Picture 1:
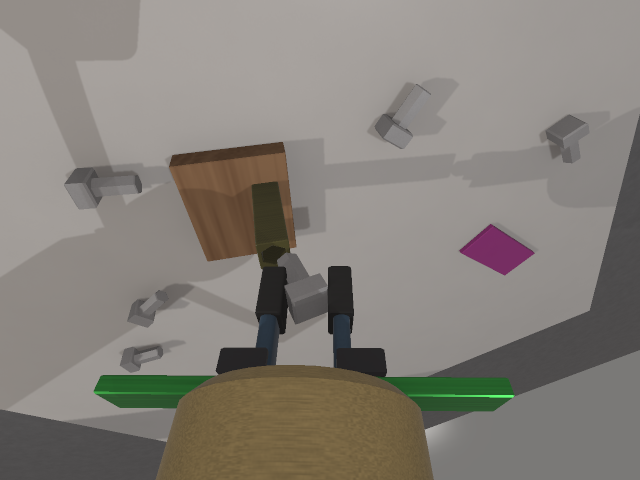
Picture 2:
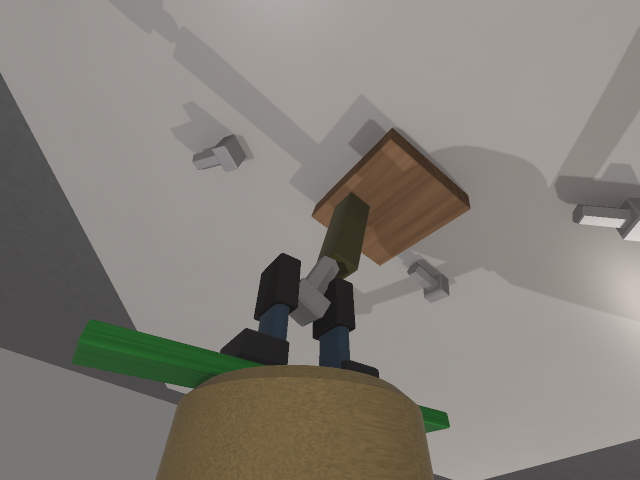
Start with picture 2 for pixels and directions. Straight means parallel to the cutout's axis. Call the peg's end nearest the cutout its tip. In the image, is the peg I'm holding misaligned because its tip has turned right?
Yes
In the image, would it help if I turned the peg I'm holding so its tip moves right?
No
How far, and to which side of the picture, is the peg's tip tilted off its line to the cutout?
13° to the right
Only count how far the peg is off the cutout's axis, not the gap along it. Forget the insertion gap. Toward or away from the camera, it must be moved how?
Away from the camera
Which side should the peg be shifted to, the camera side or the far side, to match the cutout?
The far side, 5 mm.
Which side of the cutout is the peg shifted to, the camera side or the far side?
The camera side, 5 mm.
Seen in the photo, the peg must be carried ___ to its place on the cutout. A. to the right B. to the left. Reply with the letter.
A
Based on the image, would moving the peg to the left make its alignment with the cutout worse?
Yes
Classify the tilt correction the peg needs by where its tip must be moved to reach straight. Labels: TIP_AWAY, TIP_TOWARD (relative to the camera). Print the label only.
TIP_TOWARD
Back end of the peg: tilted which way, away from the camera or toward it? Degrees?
Toward the camera, 2°
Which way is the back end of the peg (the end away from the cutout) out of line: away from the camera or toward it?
Toward it
